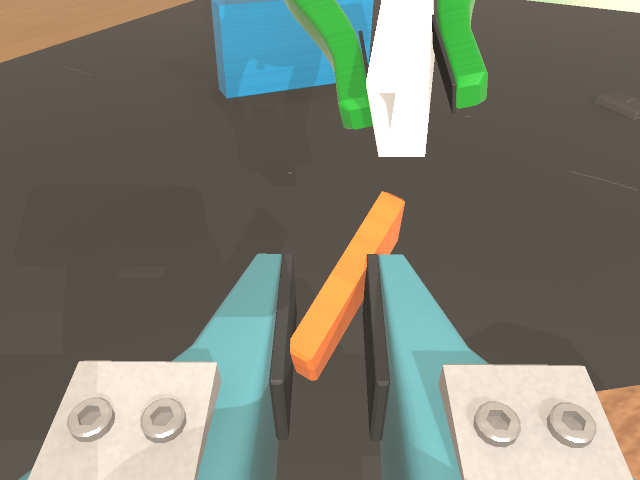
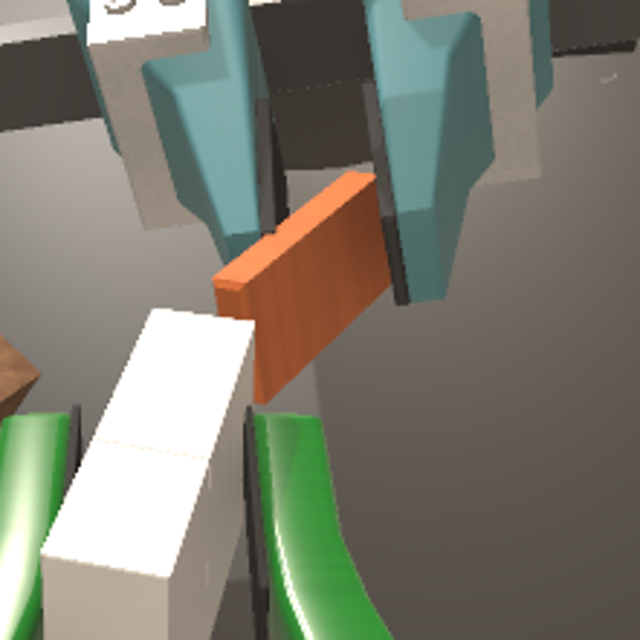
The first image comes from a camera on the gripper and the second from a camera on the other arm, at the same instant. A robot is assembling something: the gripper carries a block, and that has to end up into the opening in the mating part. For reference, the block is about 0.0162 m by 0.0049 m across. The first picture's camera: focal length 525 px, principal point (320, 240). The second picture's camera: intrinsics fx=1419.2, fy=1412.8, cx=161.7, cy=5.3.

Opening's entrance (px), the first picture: (397, 123)
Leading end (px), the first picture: (392, 214)
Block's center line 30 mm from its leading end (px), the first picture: (317, 339)
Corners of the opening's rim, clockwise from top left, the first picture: (378, 93), (408, 91), (414, 151), (387, 151)
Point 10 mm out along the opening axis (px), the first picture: (392, 159)
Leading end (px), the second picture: (235, 344)
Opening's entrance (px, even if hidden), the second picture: (203, 401)
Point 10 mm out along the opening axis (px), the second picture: (223, 347)
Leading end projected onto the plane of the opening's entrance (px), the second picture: (199, 447)
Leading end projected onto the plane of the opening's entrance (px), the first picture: (401, 143)
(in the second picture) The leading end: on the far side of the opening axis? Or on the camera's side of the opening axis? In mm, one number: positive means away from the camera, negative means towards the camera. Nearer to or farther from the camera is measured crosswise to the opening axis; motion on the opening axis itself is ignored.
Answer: 5.9
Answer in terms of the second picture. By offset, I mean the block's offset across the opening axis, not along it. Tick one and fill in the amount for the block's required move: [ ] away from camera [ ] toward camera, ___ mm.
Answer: Toward camera, 5.9 mm
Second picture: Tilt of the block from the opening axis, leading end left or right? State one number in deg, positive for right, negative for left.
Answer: -20
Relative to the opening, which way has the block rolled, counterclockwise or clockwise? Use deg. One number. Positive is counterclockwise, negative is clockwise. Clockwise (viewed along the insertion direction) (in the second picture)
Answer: -11
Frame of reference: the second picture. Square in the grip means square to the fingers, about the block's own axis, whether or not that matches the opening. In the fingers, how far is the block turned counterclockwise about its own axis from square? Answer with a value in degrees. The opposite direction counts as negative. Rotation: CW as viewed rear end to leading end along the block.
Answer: 2
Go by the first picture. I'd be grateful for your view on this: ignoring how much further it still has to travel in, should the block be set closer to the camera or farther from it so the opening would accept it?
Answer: closer
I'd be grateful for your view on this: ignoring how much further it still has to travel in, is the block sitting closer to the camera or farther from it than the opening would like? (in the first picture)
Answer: farther
